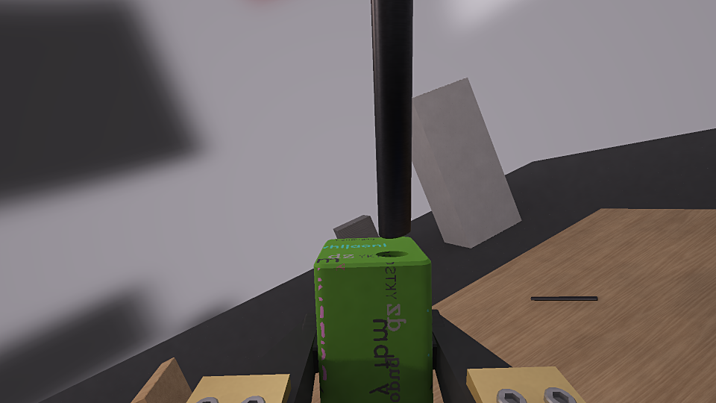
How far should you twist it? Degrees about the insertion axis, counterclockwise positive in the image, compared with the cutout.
-25

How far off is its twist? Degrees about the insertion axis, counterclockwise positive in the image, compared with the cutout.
+25

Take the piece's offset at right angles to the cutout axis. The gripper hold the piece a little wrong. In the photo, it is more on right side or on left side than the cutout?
Right side

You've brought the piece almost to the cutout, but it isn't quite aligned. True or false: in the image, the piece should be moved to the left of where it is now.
True

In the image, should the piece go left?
Yes

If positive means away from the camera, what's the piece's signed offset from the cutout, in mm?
-13 mm

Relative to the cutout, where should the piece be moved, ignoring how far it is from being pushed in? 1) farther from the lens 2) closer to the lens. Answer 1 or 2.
1

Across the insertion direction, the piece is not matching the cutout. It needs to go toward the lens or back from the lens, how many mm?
Back from the lens, 13 mm.

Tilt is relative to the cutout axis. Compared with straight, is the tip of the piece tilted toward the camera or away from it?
The tip is tilted 15° away from the camera.

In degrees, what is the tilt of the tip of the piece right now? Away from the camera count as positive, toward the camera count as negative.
+15°
